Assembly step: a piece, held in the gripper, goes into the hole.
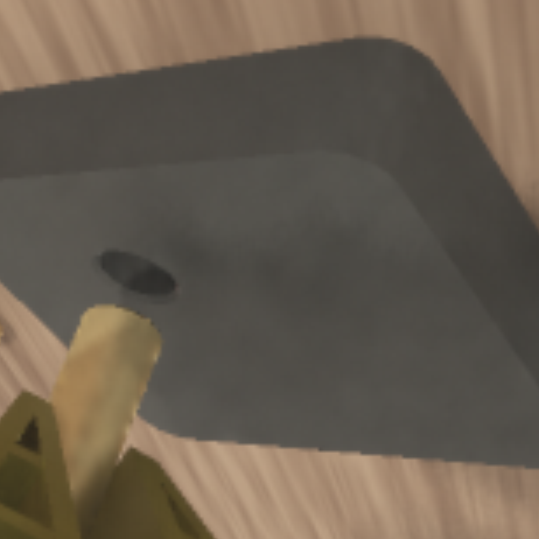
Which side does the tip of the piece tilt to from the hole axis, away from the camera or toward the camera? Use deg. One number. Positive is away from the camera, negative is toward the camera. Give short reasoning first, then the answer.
If it were straight, the piece would be seen about 65° from end-on
It's seen about 61° from end-on
Its back end leans 65 - 61 = 4° toward the camera, so its tip points away from the camera
Final answer: 4
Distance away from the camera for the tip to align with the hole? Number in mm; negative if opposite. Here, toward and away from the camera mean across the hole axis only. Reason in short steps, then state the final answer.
Tip at [124, 326], hole at [135, 277]
Gap along the axis ≈ 8.0 mm
Pushed straight in, it lands at [147, 272]
Its miss has a component of 9.9 px toward the camera
Scale that way ≈ 3.59 px/mm
Offset = 9.9 / 3.59 = 2.8 mm
Final answer: 2.8
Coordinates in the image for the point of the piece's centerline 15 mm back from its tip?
[82, 430]
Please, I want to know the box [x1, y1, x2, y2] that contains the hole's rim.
[97, 254, 173, 300]
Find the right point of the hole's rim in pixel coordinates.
[173, 294]
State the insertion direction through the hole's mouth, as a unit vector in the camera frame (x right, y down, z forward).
[0.39, -0.81, 0.43]
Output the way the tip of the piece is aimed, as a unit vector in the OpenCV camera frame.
[0.36, -0.78, 0.51]
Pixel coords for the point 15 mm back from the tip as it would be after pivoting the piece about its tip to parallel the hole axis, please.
[78, 433]
